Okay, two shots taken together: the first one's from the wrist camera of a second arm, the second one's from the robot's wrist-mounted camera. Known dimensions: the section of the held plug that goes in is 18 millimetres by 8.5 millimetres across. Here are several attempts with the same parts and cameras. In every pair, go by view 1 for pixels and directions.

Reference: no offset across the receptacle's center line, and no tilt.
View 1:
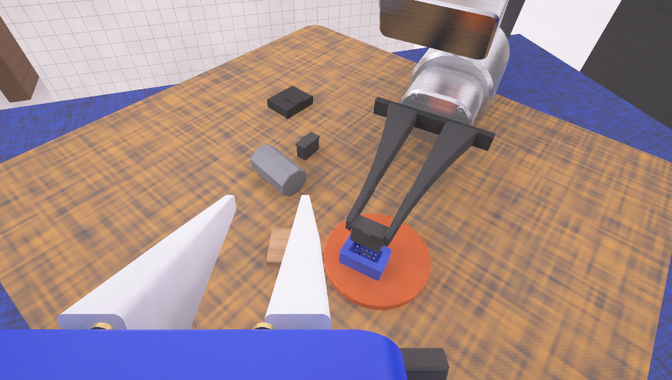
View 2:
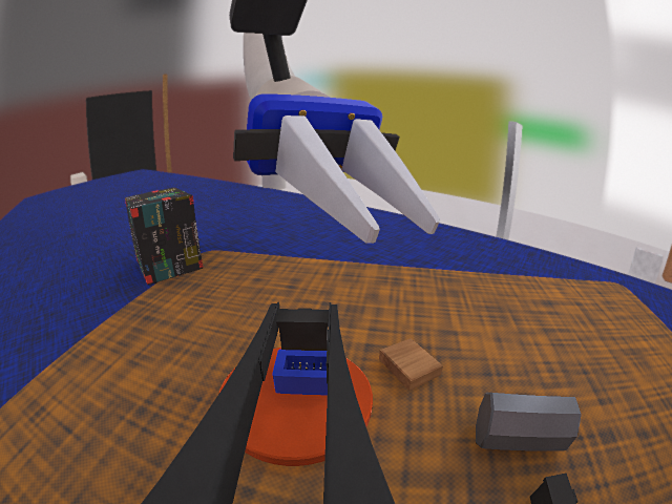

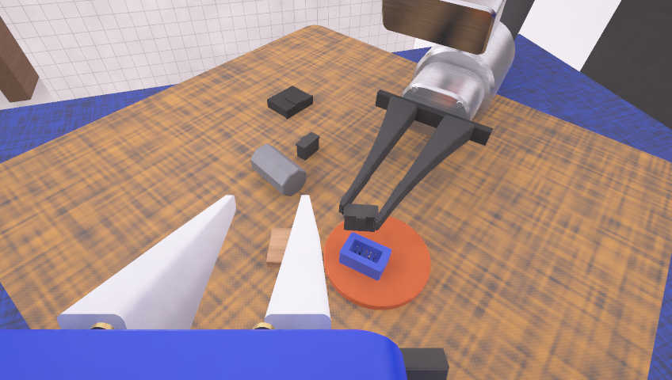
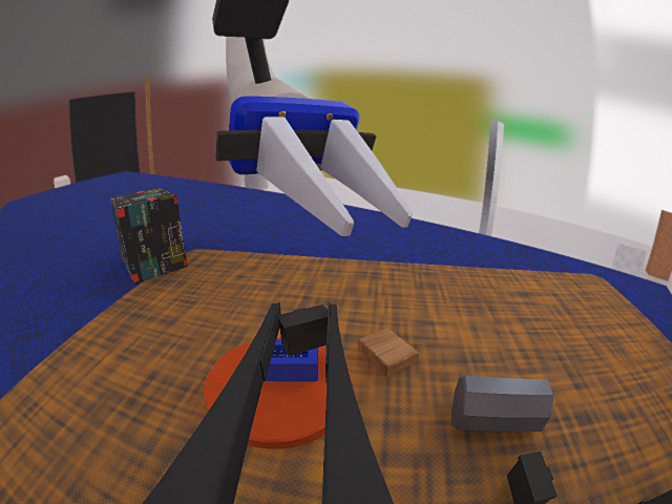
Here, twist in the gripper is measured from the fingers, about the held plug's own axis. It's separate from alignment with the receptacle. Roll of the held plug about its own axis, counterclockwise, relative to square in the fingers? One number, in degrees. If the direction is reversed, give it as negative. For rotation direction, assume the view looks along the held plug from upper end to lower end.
27
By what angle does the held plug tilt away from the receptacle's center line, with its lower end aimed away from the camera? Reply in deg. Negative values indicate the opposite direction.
0
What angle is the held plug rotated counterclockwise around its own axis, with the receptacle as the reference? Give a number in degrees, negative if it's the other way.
24
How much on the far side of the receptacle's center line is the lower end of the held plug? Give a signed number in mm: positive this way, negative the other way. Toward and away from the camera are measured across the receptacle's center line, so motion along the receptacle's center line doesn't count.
10.2
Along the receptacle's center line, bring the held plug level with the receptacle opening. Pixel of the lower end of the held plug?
[357, 235]
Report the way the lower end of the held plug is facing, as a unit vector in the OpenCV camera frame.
[-0.03, 0.68, 0.73]

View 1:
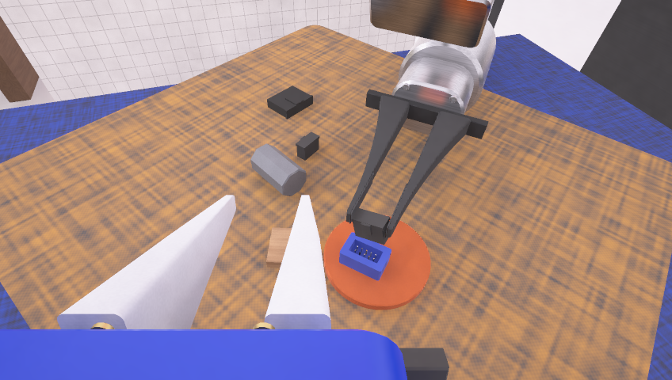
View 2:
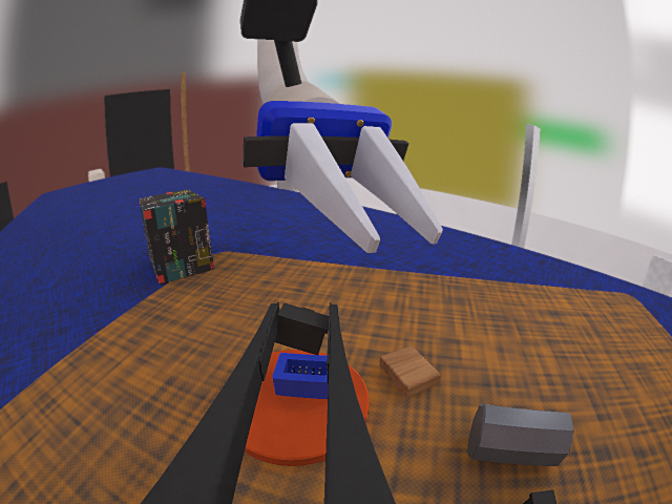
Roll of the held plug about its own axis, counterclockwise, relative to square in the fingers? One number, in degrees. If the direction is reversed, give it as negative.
-7
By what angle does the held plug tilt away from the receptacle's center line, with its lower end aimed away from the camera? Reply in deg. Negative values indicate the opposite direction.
-5
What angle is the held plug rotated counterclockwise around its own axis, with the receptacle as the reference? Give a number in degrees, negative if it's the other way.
-3
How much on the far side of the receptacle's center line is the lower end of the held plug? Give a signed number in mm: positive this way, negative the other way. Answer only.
1.3
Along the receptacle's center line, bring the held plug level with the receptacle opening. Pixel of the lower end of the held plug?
[370, 250]
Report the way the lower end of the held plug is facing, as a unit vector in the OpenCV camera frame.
[0.19, 0.75, 0.63]
